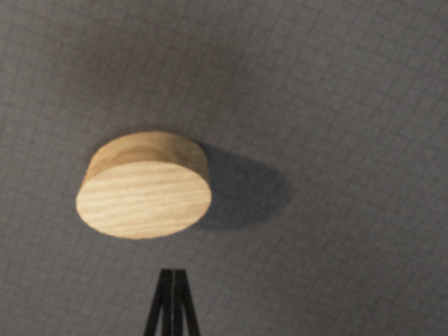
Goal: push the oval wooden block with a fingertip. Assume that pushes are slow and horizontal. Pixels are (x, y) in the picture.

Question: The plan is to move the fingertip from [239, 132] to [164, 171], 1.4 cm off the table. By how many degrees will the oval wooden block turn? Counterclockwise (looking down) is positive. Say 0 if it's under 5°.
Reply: 0
